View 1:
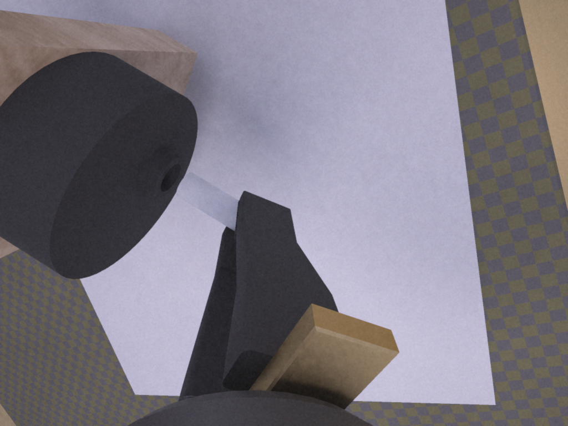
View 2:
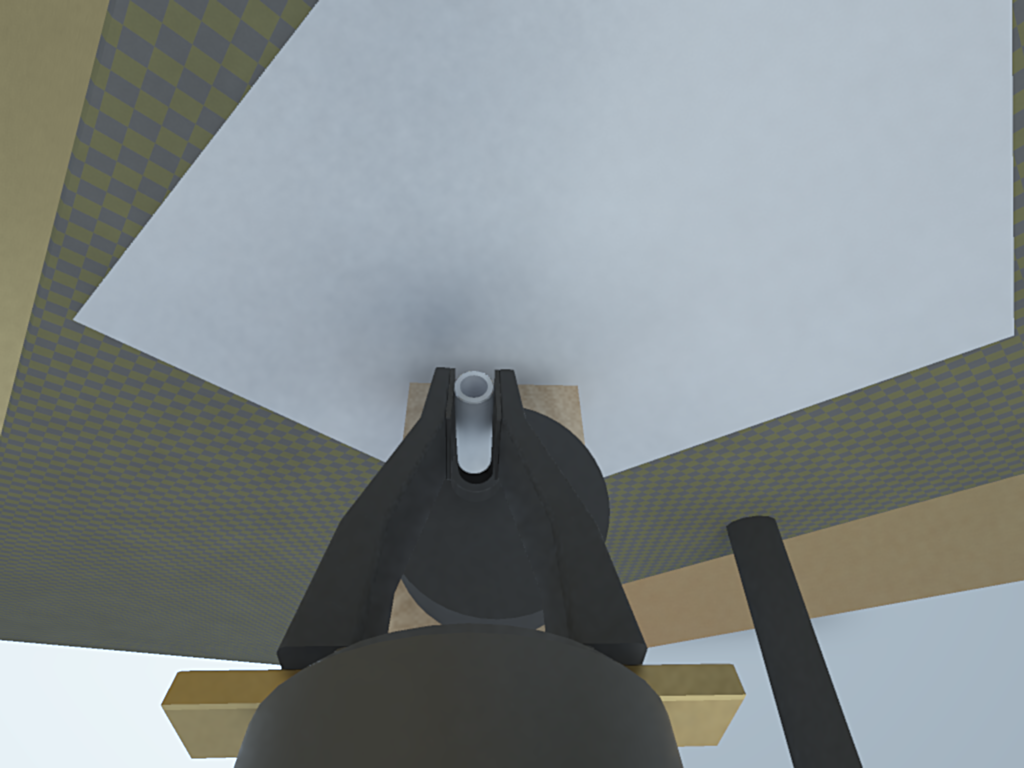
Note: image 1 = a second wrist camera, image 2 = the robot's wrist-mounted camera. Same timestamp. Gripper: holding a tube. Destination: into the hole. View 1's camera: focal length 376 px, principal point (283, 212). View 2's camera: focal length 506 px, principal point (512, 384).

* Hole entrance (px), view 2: (476, 467)
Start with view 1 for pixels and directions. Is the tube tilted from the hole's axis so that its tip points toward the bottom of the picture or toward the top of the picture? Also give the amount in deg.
0°
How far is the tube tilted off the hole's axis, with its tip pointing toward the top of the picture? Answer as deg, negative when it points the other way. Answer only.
0
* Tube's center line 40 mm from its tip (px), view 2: (474, 399)
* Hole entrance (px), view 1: (170, 178)
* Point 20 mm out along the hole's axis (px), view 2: (476, 442)
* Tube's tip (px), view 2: (474, 458)
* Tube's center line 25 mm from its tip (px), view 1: (231, 212)
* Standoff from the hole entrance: 7.1 mm
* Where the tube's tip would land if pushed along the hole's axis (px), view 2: (474, 466)
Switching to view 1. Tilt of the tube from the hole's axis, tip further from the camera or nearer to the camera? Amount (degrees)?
0°
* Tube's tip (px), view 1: (184, 184)
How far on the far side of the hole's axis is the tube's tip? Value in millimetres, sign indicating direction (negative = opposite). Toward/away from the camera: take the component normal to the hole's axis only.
-0.1
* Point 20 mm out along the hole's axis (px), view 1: (208, 200)
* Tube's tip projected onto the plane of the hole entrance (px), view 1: (171, 176)
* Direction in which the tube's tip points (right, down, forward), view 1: [-0.86, -0.51, 0.07]
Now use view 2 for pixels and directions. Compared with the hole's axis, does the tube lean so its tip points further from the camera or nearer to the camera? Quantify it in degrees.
0°
